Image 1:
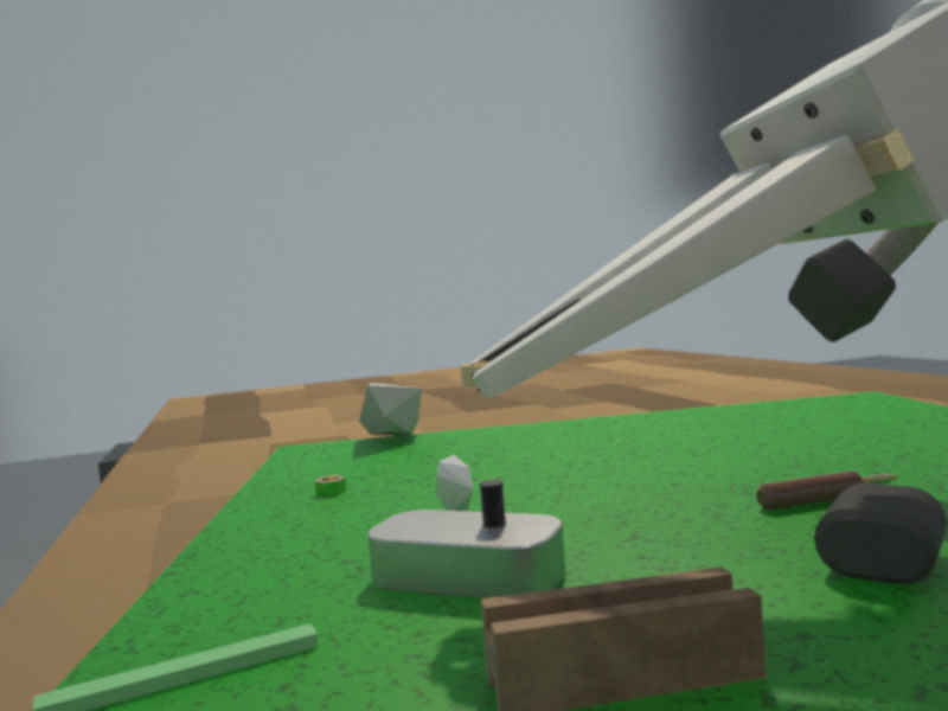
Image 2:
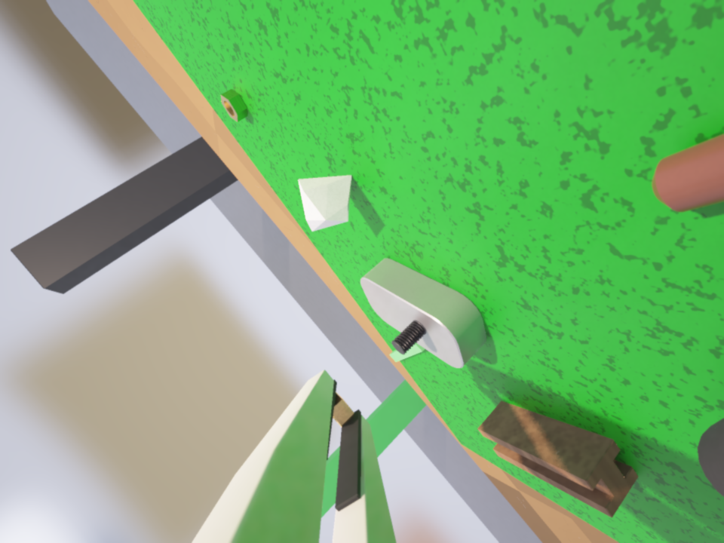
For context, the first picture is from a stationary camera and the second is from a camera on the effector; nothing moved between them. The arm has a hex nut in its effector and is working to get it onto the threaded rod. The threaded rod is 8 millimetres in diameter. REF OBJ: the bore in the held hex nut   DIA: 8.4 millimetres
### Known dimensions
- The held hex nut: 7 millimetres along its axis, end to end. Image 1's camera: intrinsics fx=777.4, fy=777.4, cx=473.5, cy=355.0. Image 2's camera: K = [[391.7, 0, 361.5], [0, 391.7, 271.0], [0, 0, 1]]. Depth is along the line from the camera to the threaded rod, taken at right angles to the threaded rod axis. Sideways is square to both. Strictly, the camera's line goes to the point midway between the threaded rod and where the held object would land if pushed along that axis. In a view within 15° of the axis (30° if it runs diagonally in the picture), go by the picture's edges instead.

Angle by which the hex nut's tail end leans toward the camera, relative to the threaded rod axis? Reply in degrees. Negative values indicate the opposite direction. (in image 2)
0
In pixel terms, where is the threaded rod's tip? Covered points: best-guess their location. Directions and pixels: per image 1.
[490, 482]
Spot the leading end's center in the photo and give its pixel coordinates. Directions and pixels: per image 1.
[483, 385]
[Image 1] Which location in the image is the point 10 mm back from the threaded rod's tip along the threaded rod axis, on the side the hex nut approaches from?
[488, 451]
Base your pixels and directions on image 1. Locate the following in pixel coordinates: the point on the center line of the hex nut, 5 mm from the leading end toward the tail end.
[482, 369]
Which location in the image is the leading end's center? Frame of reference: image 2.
[343, 401]
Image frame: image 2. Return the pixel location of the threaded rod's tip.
[397, 348]
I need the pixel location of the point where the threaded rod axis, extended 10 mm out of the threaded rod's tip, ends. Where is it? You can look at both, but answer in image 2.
[380, 364]
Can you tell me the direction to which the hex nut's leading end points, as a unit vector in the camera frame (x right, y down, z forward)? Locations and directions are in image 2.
[0.72, -0.61, 0.32]
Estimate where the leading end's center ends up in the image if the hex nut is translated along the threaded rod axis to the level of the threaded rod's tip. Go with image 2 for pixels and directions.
[397, 348]
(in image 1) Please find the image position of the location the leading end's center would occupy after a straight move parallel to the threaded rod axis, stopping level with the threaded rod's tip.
[491, 482]
